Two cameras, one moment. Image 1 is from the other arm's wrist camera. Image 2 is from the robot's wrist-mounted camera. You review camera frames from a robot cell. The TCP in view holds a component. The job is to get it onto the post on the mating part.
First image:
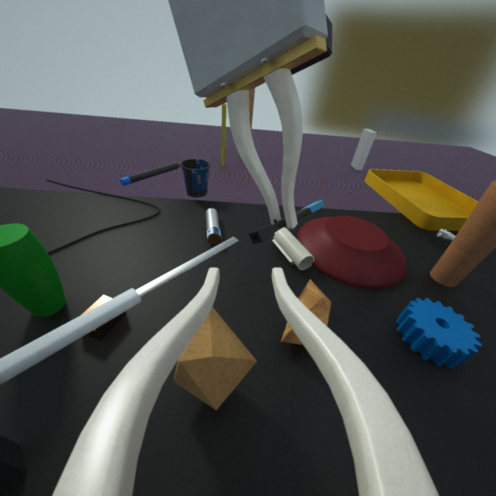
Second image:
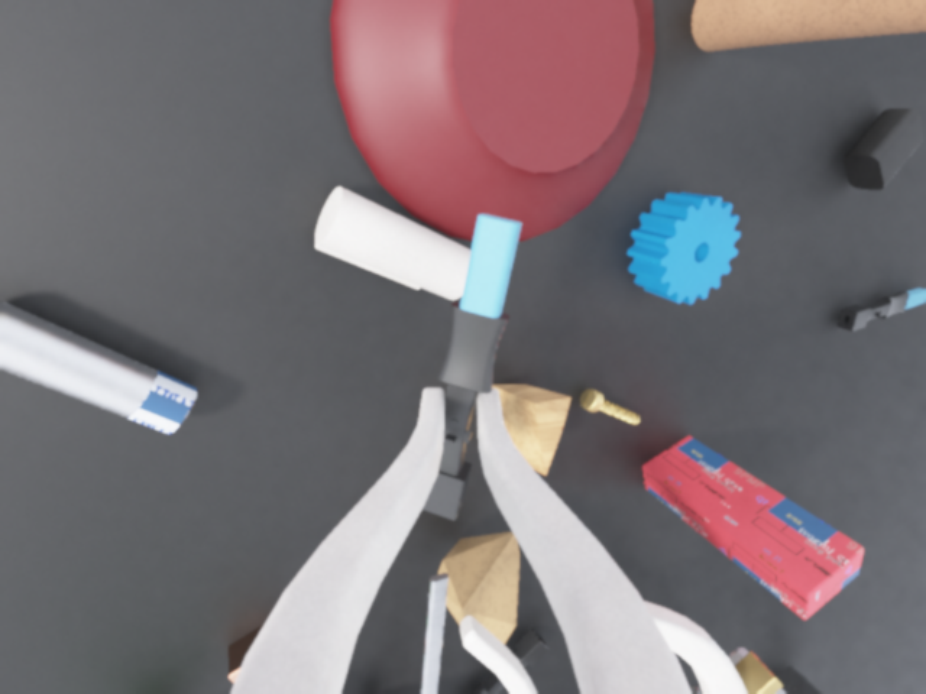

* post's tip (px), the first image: (235, 239)
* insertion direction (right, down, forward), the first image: [-0.68, 0.40, -0.61]
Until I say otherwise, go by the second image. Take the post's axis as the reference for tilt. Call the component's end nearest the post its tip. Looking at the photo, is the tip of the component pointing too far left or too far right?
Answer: It's pointing too far left.
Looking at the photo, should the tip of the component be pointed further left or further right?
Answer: It should be pointed further right.
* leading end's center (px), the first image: (255, 237)
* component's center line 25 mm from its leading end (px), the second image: (455, 427)
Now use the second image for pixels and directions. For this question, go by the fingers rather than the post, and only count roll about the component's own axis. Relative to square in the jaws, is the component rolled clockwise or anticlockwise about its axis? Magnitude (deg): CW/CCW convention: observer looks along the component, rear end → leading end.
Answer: 15° clockwise
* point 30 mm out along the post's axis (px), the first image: (264, 222)
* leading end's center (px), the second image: (438, 504)
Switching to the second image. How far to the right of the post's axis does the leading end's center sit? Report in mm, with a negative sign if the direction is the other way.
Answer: -2.0
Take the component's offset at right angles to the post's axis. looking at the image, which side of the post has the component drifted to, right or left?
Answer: left
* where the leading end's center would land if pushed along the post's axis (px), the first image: (236, 248)
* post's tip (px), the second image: (439, 577)
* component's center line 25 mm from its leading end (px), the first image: (278, 225)
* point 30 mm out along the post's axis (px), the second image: (447, 488)
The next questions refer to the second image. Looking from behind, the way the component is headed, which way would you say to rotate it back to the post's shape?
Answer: Counterclockwise.
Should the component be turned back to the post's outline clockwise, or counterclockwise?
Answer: counterclockwise
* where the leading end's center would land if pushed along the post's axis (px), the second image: (434, 556)
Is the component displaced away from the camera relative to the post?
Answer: Yes
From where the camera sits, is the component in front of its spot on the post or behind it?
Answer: behind
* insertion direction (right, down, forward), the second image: [-0.08, 0.94, 0.34]
